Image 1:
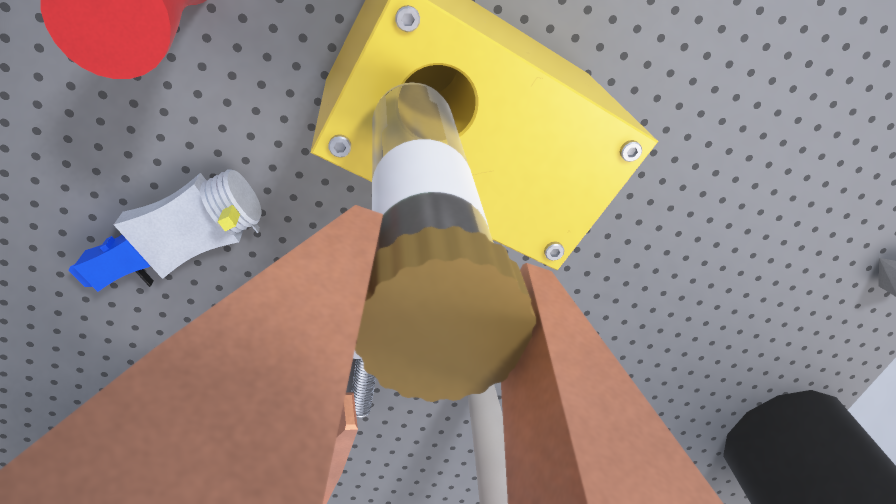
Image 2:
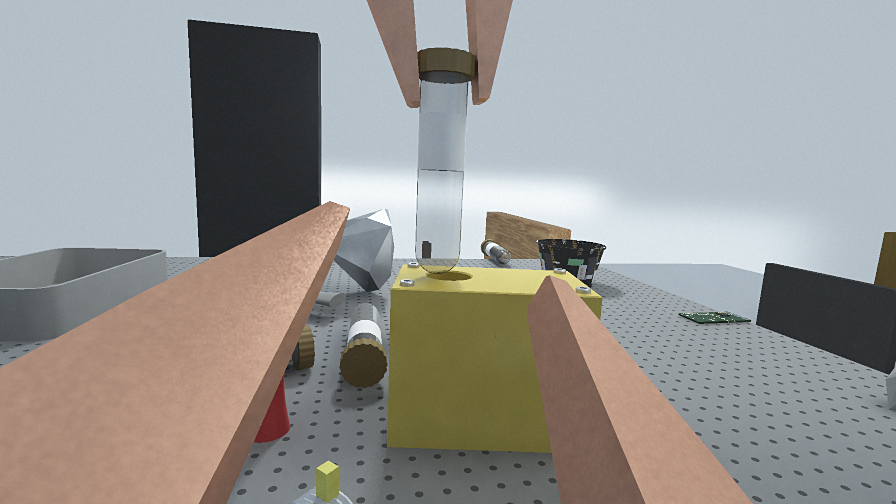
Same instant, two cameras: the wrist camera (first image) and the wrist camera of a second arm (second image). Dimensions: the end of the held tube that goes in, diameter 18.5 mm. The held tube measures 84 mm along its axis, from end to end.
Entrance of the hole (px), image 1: (437, 105)
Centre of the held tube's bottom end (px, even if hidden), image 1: (410, 111)
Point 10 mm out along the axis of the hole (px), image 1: (441, 119)
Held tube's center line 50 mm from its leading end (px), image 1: (425, 207)
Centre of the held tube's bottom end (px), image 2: (436, 273)
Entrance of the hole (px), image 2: (449, 275)
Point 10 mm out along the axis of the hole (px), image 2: (450, 251)
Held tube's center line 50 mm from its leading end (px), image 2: (441, 149)
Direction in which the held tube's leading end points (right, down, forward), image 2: [-0.04, 0.99, 0.16]
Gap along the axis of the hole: 0.1 cm
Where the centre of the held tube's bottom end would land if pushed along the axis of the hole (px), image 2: (436, 276)
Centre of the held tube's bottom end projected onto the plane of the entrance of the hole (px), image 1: (410, 109)
